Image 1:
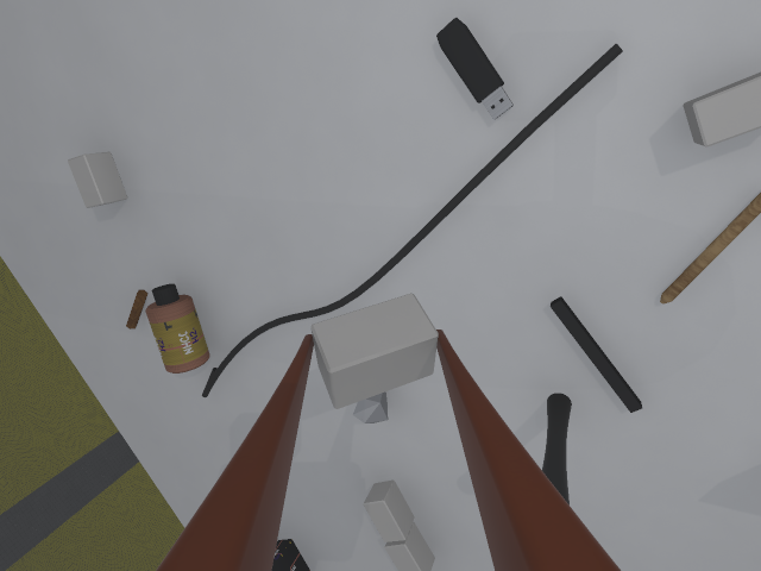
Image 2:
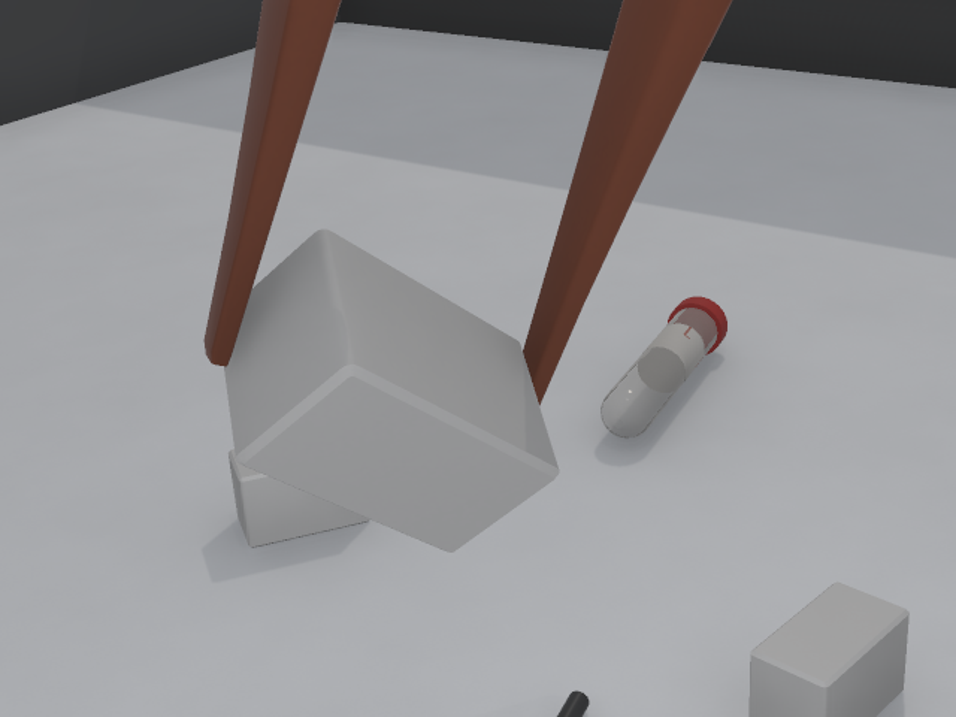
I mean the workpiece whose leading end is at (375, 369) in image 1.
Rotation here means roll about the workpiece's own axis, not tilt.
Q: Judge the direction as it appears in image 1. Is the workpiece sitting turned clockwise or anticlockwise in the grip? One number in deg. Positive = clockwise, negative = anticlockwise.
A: -20
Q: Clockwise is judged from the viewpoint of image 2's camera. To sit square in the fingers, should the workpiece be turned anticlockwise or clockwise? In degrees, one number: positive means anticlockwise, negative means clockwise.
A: 20
